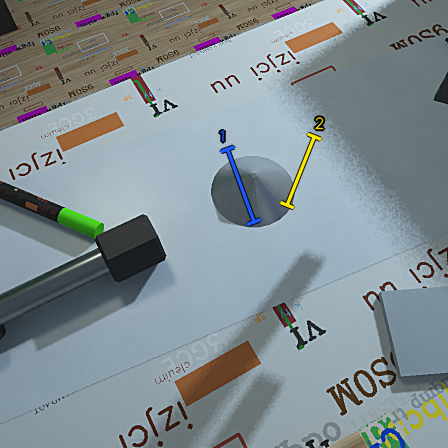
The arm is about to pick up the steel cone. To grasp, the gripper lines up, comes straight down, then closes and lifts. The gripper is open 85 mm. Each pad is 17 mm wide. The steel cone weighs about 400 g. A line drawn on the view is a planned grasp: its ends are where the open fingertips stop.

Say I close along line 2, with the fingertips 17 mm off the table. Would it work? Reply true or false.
false
